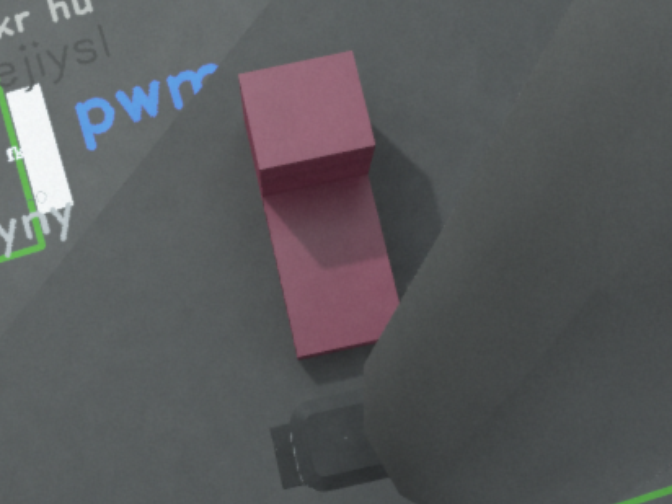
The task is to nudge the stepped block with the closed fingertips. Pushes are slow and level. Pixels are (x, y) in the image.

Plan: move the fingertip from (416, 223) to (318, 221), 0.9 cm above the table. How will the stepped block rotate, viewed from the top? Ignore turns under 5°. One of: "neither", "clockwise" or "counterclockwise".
clockwise
